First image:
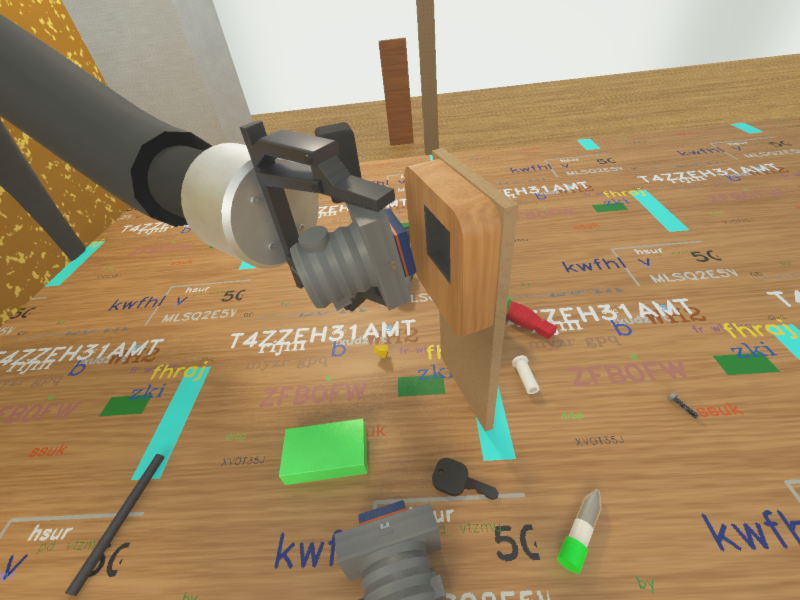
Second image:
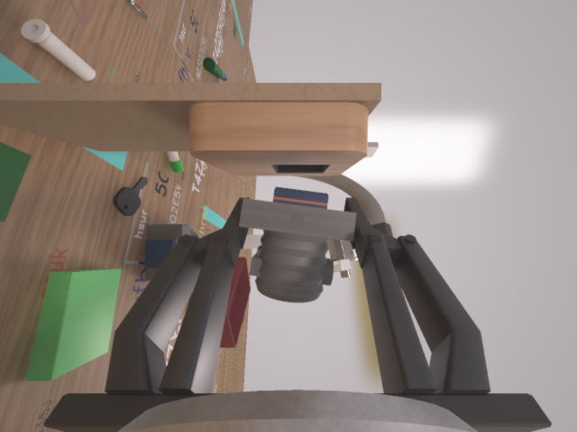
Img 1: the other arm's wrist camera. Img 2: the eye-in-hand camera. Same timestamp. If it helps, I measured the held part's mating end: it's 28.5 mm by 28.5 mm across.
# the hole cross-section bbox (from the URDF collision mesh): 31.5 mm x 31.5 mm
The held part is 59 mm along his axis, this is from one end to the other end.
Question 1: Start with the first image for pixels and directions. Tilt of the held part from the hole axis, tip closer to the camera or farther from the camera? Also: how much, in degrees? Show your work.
If it were straight, the held part would be seen about 76° from end-on
It's seen about 81° from end-on
Its rear end leans 81 - 76 = 5° farther from the camera, so its tip points closer to the camera
So: Closer, 5°
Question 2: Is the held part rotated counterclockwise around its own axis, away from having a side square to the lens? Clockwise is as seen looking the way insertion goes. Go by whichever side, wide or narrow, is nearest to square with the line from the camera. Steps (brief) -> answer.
Across its tip, its midline runs from [398, 219] to [408, 258]
Square to the camera, that would run from [394, 217] to [412, 262]
So it's rolled about 35° clockwise
So: No
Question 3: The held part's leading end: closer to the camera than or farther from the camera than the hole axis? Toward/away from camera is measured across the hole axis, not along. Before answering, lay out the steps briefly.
The first image: tip at [403, 239], hole at [437, 244]
The second image: tip at [301, 191], hole at [300, 169]
Let g be the gap along the axis, d the offset away from the first image's camera, and s the offset downward in the first image
s ≈ -7.4 mm
In the first image it looks 17.4 mm out along the axis: 0.95 g + 0.32 d + 0.01 s = 17.4
In the second image it looks 0.7 mm across the axis (right is positive): -0.56 d - 0.83 s = 0.7
Solving: g = 15.1 mm, d = 9.7 mm
So: Farther
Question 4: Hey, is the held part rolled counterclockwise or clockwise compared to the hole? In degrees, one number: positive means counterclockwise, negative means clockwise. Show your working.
Across its tip, its midline runs from [398, 219] to [408, 258]
Matched to the hole, that would run from [398, 219] to [408, 258]
So it's rolled about 0°
So: 0
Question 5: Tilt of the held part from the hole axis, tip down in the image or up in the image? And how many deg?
Up, 6°
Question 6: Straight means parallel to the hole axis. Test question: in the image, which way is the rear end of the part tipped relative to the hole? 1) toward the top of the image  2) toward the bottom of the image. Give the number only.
2
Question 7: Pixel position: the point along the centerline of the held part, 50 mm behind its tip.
[320, 272]
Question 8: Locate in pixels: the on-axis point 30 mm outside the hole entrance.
[385, 259]
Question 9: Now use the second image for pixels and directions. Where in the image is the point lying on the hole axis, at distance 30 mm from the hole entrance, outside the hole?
[300, 215]
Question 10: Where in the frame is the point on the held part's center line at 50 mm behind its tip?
[290, 275]
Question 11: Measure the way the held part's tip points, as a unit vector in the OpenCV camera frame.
[0.13, -0.99, -0.04]
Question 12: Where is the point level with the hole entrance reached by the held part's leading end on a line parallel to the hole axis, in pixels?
[301, 165]
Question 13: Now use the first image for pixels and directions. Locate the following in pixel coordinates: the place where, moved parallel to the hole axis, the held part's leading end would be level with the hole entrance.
[428, 232]
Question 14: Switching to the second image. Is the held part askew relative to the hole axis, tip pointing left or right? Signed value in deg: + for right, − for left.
7
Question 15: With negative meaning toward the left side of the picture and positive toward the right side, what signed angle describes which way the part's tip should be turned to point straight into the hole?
-7°
